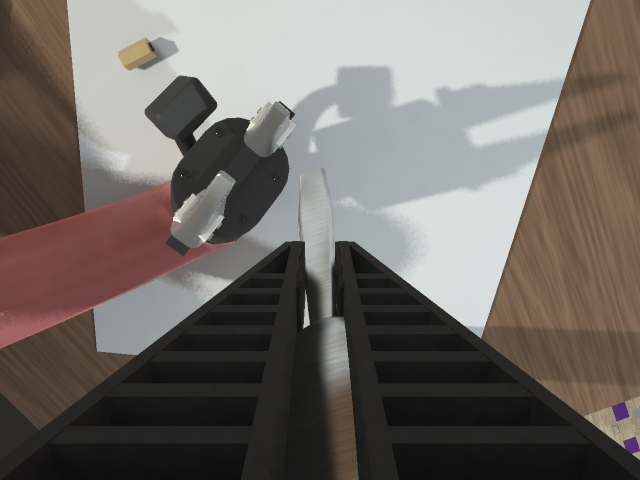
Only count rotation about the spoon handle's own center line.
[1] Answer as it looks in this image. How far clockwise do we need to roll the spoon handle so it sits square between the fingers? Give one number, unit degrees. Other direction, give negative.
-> 19.8
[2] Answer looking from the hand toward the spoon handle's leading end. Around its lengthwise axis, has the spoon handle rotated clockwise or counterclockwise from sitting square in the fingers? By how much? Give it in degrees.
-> 19.8° counterclockwise
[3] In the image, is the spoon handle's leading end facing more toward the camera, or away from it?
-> away
